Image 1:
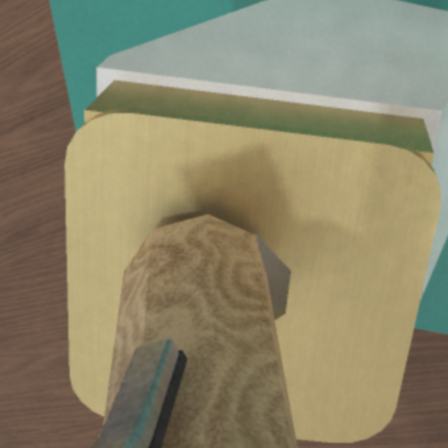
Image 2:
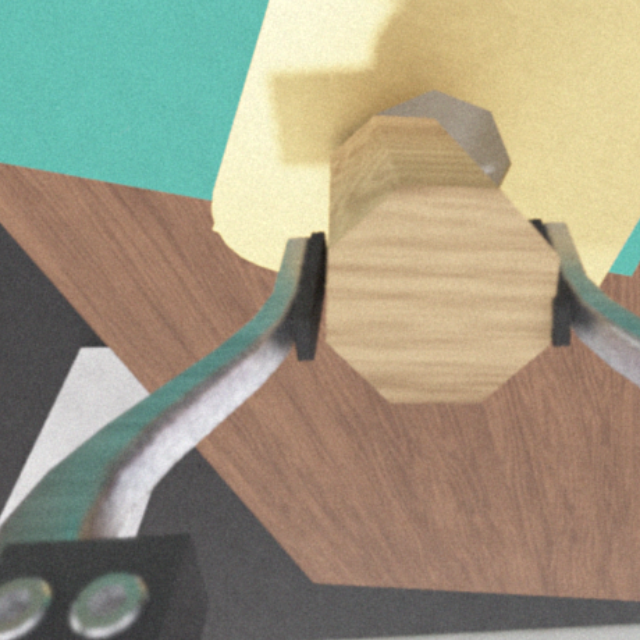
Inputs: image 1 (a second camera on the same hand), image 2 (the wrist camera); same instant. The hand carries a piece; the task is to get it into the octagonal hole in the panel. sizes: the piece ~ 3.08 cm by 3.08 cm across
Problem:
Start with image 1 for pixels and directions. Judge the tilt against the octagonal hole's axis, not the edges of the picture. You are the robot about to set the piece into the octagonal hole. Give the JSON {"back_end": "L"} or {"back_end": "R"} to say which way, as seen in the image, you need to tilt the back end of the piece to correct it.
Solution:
{"back_end": "L"}

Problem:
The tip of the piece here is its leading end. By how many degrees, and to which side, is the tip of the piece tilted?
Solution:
13° to the left

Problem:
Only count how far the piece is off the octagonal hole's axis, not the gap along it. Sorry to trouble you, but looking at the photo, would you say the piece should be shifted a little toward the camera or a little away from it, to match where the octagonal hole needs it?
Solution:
away

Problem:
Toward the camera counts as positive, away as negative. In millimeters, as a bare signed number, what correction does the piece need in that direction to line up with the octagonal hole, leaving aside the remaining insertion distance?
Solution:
-4.5

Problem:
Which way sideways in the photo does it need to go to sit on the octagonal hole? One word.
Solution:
right

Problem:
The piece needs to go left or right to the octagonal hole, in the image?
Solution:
Right
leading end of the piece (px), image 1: (197, 274)
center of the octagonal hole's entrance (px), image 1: (224, 285)
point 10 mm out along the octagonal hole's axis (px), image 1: (217, 313)
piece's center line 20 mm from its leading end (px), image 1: (199, 335)
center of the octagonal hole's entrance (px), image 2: (434, 165)
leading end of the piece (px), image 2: (400, 187)
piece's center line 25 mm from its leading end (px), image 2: (411, 217)
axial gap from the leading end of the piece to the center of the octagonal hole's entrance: 3.9 mm
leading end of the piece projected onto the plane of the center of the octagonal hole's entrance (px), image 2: (400, 180)
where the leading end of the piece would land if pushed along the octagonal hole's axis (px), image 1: (201, 263)

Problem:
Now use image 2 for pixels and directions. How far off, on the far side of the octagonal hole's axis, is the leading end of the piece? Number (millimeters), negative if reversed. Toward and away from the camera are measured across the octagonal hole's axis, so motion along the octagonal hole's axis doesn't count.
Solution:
3.2

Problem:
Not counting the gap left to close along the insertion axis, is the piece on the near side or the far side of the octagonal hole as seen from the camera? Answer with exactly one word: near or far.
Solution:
far
